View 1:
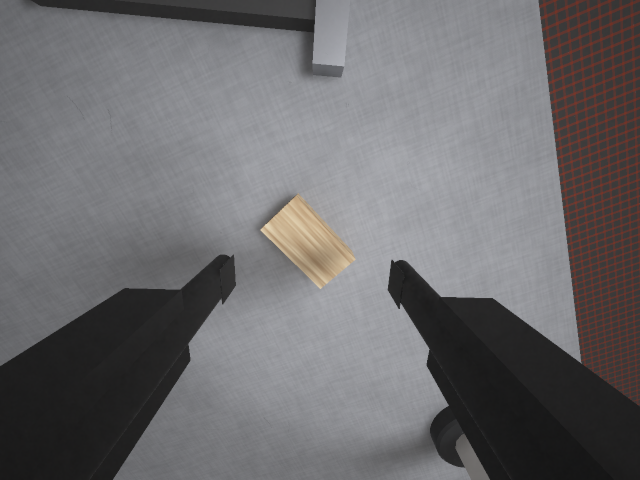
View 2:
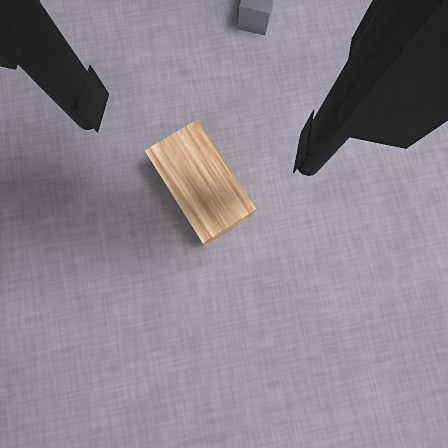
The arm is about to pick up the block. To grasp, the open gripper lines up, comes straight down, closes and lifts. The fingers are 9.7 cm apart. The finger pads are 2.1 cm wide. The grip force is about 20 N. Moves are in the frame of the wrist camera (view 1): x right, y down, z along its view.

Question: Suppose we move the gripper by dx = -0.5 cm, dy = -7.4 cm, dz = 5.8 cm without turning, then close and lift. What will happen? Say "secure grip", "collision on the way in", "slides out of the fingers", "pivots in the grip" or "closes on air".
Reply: closes on air

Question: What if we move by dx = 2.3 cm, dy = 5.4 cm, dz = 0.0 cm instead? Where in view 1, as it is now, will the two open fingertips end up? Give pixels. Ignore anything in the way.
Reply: (272, 357) and (425, 360)

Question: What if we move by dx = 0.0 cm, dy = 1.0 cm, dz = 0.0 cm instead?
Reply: (235, 286) and (389, 291)

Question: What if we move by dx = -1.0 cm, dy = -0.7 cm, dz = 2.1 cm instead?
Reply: (230, 257) and (367, 261)

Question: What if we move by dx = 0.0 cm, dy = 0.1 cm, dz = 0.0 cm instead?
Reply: (235, 271) and (389, 276)

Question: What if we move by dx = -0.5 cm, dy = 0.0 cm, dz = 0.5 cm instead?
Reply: (228, 269) and (379, 273)

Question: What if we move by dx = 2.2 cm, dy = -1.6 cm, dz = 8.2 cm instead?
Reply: (287, 243) and (388, 246)

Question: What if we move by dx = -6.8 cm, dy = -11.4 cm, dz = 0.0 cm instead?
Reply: (126, 87) and (282, 95)

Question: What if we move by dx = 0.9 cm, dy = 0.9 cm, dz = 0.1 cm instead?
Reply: (250, 283) and (403, 288)
